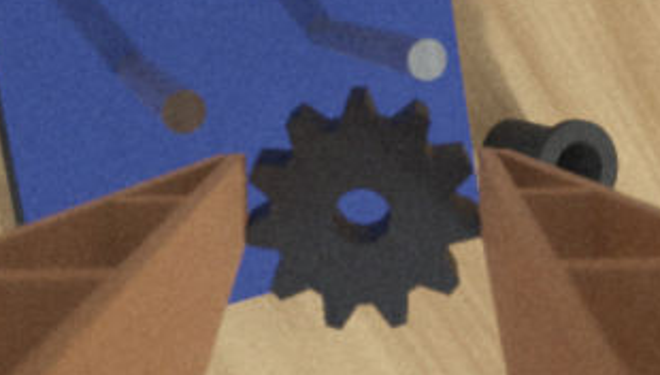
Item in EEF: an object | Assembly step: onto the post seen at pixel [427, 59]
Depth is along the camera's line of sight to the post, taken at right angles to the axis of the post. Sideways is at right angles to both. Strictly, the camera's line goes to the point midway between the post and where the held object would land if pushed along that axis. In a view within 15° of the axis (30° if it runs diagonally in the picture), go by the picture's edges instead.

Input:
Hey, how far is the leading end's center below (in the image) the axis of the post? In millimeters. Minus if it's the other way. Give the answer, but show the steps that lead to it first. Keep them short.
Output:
Leading end at (363, 197), post at (427, 59)
Gap along the axis ≈ 9.6 mm
Pushed straight on, it lands at (337, 179)
Its miss has a component of 146.3 px toward the bottom of the picture
Scale that way ≈ 8.22 px/mm
Offset = 146.3 / 8.22 = 17.8 mm
So: 17.8
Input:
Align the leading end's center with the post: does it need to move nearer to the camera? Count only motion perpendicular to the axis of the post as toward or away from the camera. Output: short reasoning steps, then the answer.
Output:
Leading end at (363, 197), post at (427, 59)
Gap along the axis ≈ 9.6 mm
Pushed straight on, it lands at (337, 179)
Its miss has a component of 33.8 px nearer to the camera
Scale that way ≈ 7.57 px/mm
Offset = 33.8 / 7.57 = 4.5 mm
So: no
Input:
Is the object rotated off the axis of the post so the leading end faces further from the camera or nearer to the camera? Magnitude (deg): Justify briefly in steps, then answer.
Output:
Leading end at (363, 197)
10 mm back along its center line: (361, 226)
If it were straight, that would be at (395, 219)
The difference has a component of 26.4 px nearer to the camera
At about 8.81 px/mm, that's 26.4 / 8.81 = 3.0 mm
Its back end leans asin(3.0 / 10) = 17° that way, so its leading end points further from the camera
So: further, 17°
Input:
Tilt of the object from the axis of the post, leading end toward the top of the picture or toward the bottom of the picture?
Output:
up
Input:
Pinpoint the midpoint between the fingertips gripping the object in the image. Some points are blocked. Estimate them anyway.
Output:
(362, 190)
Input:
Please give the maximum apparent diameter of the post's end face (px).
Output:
41 px
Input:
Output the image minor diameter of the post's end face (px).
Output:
38 px
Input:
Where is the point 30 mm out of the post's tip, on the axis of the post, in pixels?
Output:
(546, 92)
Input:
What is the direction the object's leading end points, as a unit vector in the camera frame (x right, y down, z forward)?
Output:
[0.01, -0.13, 0.99]
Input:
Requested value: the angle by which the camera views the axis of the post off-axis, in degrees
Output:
24°
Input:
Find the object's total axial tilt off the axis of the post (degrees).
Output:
21°
